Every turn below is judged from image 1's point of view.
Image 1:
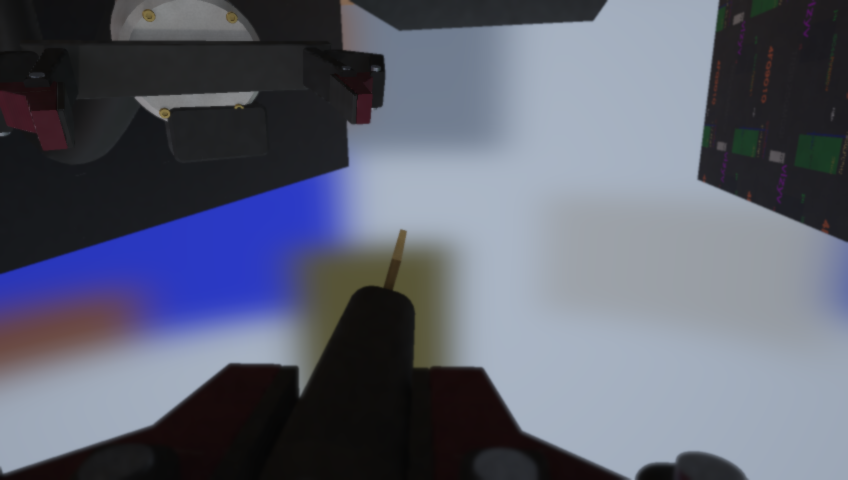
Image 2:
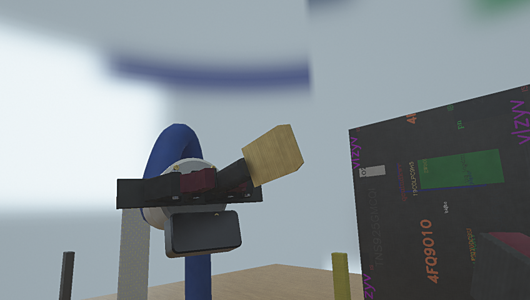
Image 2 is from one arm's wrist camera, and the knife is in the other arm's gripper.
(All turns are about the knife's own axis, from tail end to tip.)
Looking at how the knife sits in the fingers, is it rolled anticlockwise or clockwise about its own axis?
Clockwise
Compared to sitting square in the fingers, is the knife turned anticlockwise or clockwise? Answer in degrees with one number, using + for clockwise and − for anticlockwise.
15
